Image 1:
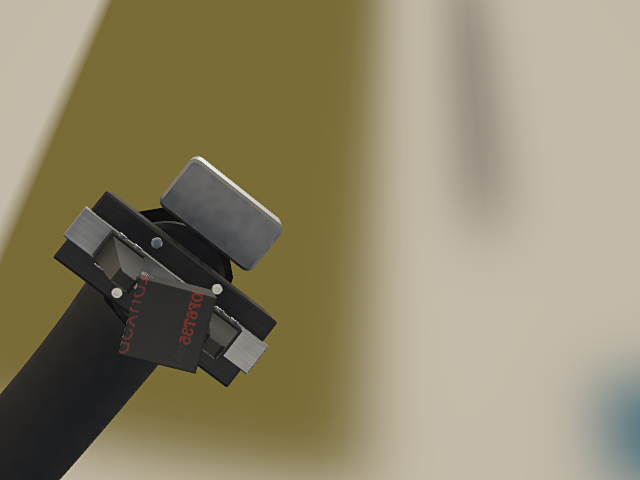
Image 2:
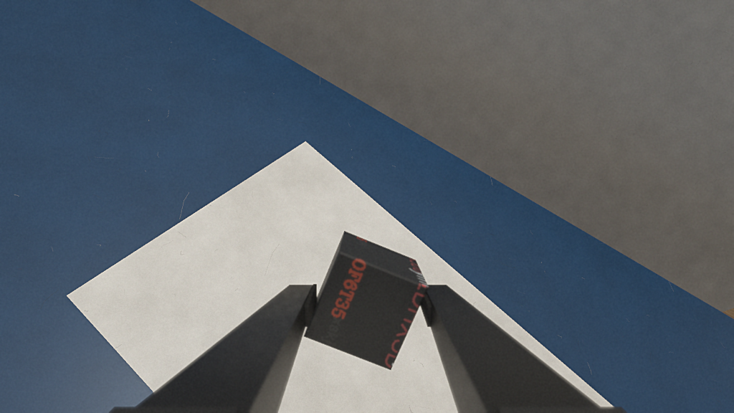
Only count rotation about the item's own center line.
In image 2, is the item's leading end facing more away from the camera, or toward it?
away
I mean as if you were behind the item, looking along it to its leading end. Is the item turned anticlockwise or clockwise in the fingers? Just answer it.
clockwise
